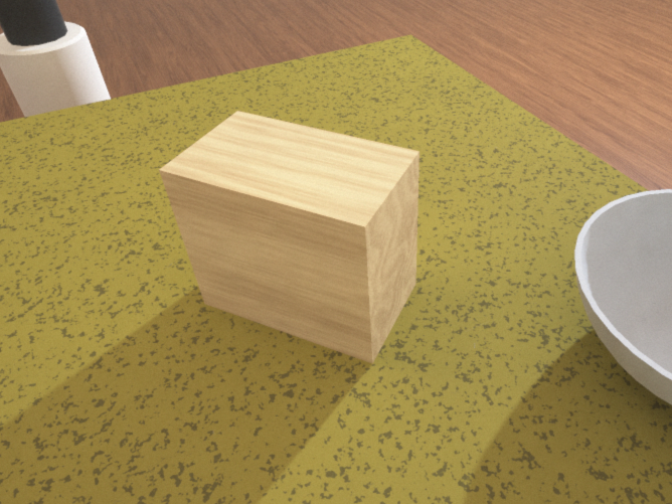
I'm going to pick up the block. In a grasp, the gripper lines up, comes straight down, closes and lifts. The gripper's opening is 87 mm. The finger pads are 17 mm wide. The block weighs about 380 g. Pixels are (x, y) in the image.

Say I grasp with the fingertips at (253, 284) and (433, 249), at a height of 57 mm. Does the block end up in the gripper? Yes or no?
No
